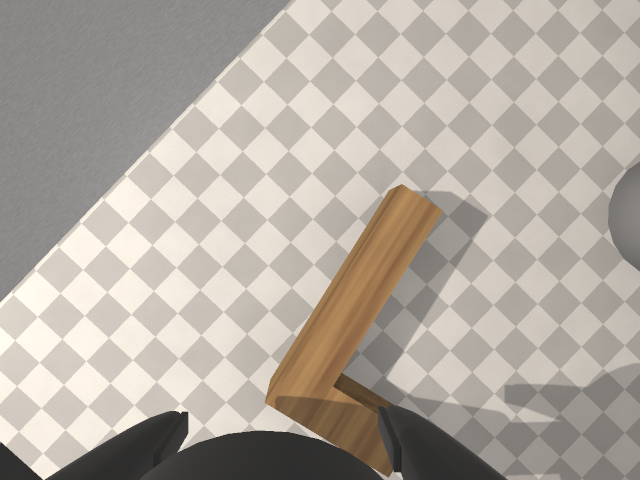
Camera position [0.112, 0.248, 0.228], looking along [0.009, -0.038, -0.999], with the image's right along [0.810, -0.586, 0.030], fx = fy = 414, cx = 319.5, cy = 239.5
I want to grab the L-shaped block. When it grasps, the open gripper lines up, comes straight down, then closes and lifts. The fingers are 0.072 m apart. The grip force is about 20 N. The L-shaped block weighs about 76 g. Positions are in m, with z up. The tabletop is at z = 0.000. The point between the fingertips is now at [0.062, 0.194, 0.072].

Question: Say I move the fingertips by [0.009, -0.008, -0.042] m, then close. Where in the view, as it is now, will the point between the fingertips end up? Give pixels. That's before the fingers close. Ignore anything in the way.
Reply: [313, 382]

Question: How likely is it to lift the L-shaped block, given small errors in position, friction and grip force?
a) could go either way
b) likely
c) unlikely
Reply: a

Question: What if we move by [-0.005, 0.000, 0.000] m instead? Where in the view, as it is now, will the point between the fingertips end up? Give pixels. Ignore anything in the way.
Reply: [272, 427]
